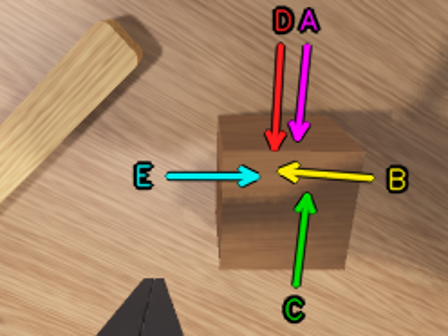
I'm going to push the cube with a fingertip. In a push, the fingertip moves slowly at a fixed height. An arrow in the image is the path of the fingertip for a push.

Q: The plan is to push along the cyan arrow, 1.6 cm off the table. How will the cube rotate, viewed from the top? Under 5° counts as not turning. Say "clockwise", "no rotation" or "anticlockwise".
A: no rotation
